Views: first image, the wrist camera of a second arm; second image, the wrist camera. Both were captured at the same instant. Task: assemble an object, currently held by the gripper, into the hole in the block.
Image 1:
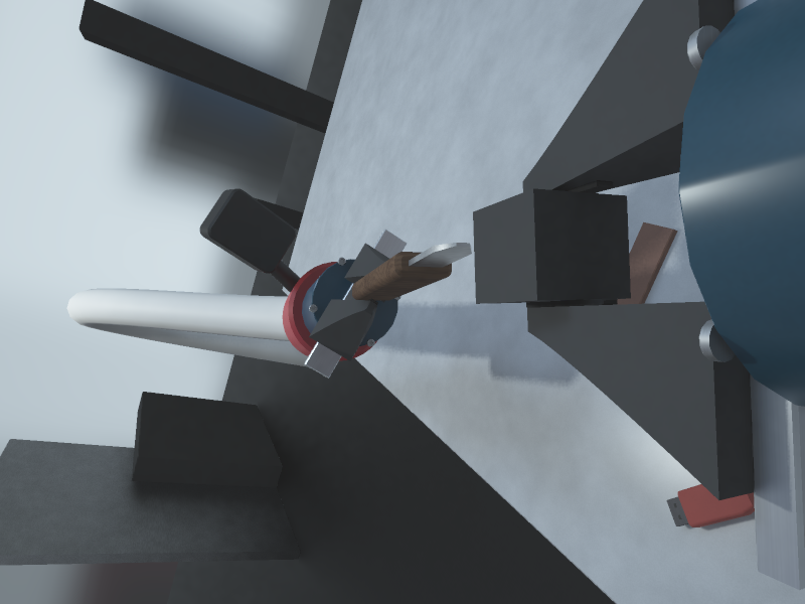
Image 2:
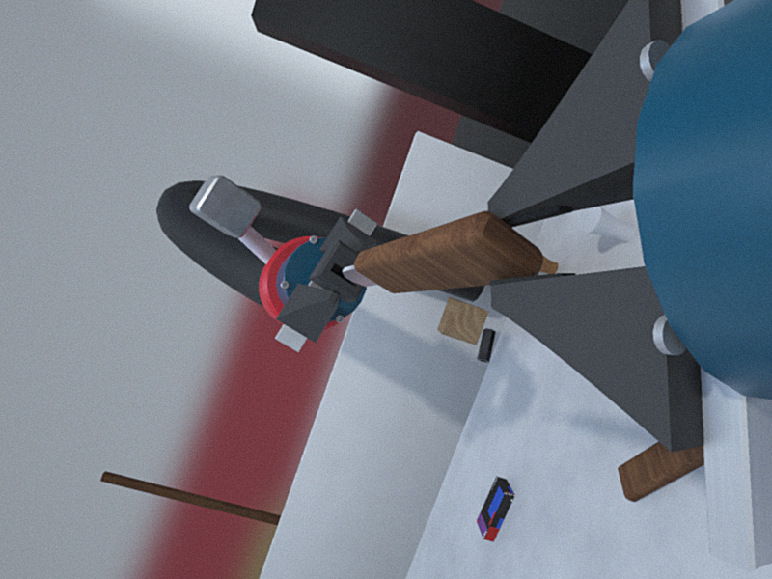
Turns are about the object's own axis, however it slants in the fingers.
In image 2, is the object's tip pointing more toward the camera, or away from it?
away
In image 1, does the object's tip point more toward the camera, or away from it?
toward
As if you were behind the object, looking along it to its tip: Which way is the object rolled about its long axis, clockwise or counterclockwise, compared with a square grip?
clockwise
